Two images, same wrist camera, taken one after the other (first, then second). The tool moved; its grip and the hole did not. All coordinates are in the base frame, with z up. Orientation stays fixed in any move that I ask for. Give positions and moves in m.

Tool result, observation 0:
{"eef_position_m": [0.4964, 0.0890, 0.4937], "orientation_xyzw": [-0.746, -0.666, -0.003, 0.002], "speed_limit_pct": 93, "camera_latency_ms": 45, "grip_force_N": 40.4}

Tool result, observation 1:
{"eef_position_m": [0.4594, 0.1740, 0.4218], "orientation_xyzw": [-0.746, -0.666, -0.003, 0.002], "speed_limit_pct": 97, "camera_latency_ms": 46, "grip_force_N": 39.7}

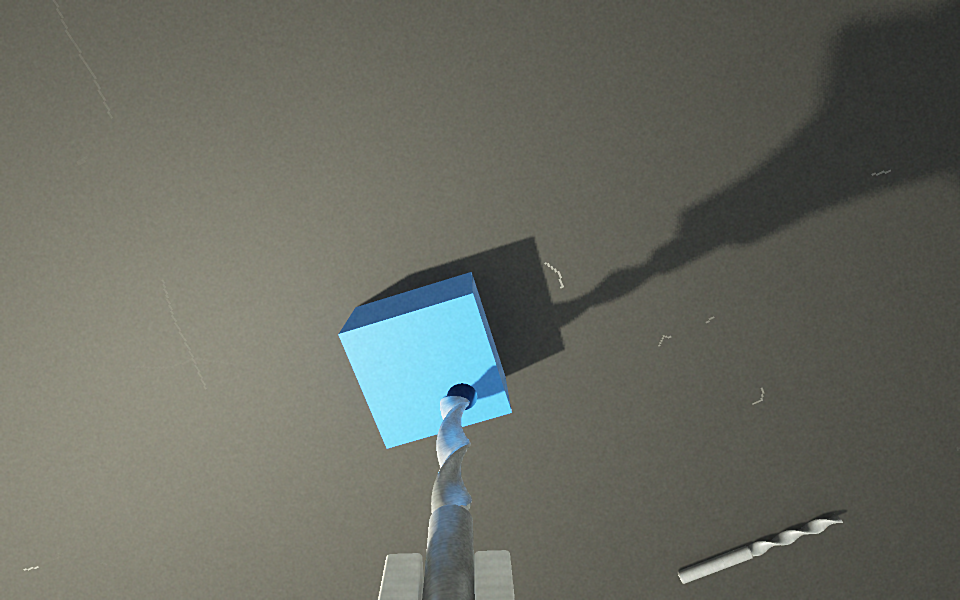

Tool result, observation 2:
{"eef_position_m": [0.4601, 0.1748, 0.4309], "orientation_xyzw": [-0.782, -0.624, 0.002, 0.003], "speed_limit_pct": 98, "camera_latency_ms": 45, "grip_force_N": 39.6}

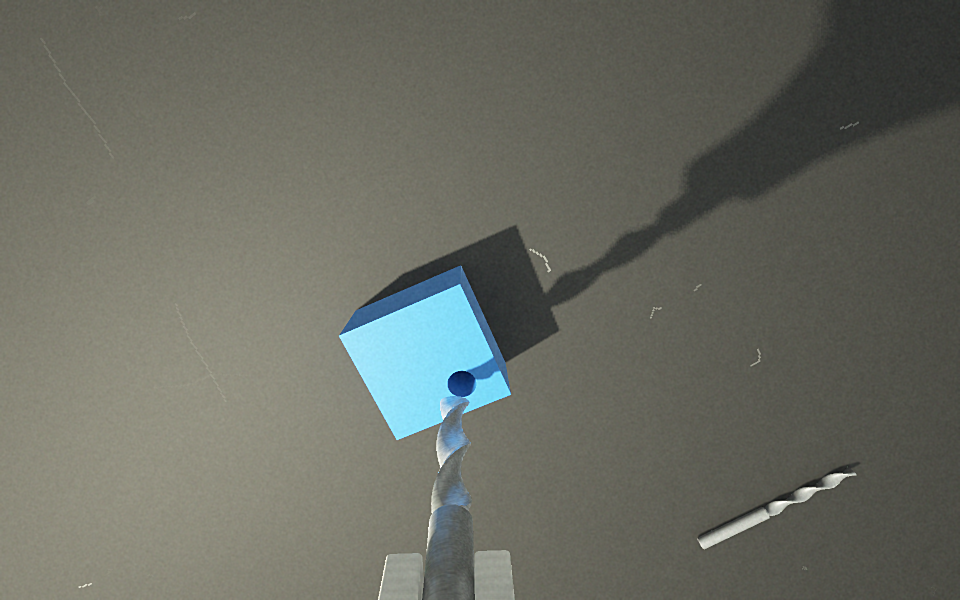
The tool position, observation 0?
[0.4964, 0.0890, 0.4937]
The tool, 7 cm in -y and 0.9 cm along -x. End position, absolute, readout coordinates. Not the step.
[0.4511, 0.1048, 0.4309]
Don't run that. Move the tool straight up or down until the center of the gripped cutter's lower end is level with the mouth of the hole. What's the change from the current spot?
[0.0000, 0.0000, -0.0102]
